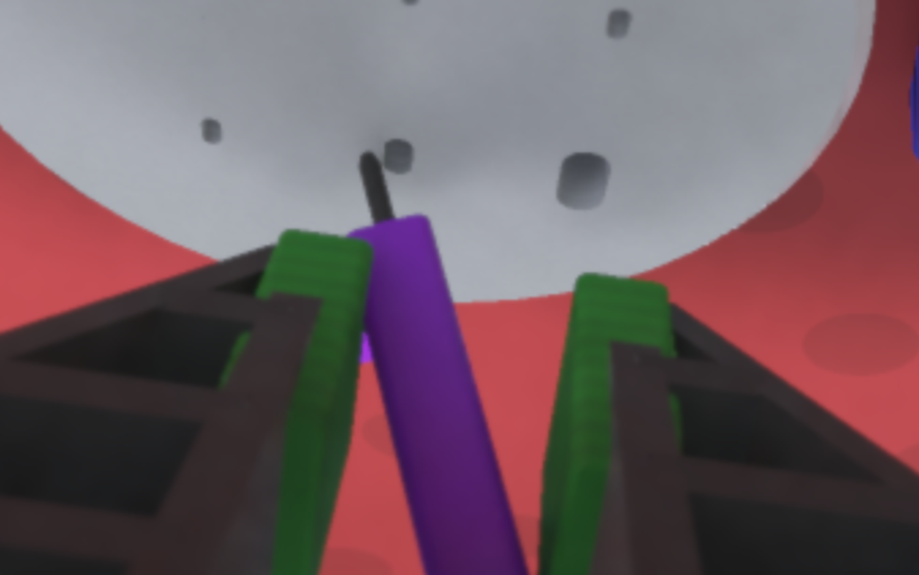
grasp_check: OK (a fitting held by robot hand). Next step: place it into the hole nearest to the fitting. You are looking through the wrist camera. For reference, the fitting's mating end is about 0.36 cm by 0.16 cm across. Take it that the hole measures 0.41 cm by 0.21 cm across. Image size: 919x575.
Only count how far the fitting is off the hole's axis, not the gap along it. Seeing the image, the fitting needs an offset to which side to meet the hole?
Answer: The right

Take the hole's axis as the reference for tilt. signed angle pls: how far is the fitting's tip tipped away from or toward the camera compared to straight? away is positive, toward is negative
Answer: +4.4°

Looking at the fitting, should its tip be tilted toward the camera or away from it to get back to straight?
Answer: toward

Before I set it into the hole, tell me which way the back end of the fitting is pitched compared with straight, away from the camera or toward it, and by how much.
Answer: Toward the camera by 4.4°

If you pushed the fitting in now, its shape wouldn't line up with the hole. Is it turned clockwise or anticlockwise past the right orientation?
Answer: It's turned anticlockwise past it.

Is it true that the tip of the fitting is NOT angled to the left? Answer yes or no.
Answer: no

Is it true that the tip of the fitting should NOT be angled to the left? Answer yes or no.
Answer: yes

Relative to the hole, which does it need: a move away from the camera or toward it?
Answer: toward

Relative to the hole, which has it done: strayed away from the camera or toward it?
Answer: away

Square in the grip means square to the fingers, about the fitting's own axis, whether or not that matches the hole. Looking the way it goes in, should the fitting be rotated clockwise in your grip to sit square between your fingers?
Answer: Yes

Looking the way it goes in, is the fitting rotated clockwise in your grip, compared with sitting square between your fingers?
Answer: No
